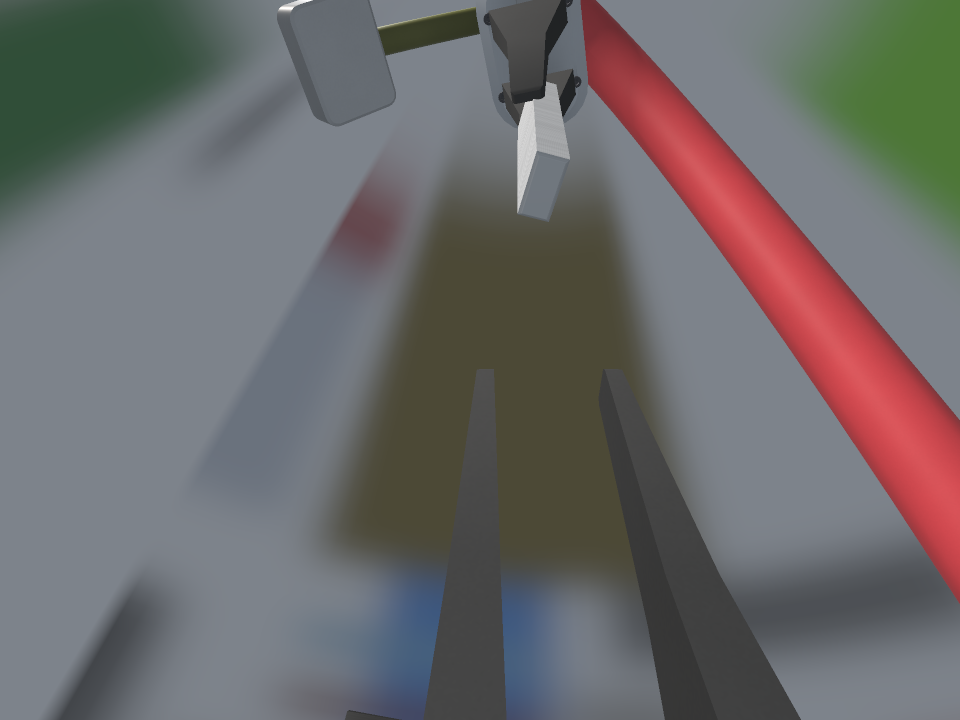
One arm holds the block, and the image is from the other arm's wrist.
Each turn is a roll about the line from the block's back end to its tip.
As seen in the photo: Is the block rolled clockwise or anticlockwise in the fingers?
clockwise
